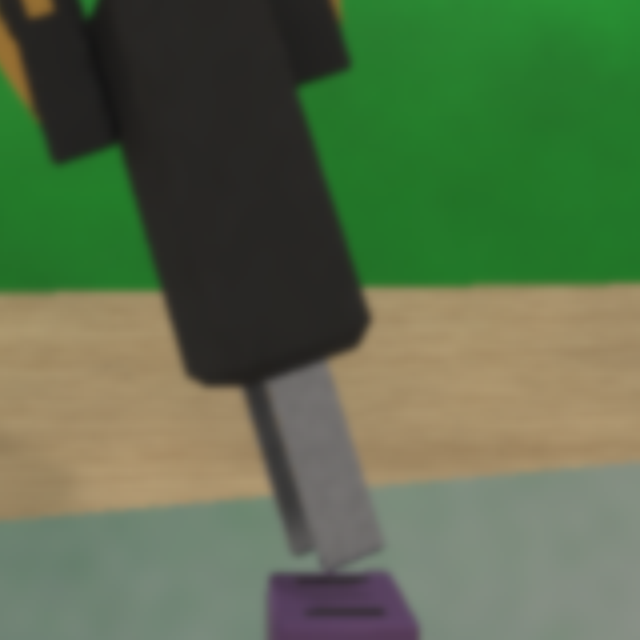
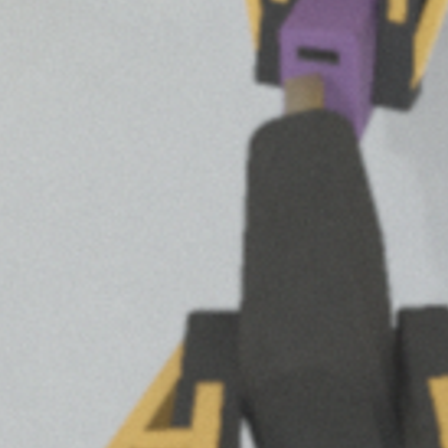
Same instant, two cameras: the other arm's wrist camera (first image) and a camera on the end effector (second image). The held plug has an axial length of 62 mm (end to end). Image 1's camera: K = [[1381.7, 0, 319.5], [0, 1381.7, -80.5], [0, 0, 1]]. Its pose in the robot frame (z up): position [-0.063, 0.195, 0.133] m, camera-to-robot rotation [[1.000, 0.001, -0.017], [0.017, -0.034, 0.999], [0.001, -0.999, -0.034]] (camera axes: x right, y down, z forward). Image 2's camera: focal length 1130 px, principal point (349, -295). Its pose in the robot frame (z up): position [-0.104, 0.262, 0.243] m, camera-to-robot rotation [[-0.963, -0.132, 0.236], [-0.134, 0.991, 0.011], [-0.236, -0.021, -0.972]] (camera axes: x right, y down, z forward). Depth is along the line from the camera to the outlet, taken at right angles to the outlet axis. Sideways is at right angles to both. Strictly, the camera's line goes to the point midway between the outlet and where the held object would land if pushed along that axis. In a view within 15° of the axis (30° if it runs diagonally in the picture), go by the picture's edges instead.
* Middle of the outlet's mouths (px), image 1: (338, 595)
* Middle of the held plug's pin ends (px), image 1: (337, 553)
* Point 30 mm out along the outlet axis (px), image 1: (339, 278)
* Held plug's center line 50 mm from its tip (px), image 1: (190, 76)
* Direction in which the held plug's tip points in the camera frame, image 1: [0.31, 0.92, -0.23]
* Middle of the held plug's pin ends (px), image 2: (313, 110)
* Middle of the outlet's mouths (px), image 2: (319, 89)
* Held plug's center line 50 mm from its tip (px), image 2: (324, 368)
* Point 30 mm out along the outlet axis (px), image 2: (257, 208)
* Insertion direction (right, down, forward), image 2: [0.26, -0.24, 0.94]
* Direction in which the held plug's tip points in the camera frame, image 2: [-0.06, -0.27, 0.96]
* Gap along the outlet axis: 4 mm
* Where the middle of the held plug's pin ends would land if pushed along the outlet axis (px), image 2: (319, 98)
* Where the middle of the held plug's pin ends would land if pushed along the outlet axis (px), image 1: (337, 591)

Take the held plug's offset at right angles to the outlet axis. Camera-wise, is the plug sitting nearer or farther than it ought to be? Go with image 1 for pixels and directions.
farther

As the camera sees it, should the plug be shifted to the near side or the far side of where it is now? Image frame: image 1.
the near side

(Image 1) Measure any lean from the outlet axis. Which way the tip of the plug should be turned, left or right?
It should be turned to the left.

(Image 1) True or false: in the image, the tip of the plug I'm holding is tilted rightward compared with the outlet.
True

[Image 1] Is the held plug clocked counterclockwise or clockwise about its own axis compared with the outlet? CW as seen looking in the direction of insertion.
Counterclockwise

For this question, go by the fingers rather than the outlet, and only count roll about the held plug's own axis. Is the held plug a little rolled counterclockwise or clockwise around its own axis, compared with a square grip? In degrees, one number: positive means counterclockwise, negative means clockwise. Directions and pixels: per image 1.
14

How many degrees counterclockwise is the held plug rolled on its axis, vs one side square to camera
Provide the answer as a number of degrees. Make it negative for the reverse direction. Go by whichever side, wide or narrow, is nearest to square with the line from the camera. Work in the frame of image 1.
13

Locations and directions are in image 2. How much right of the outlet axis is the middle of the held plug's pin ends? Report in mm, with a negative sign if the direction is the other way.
1
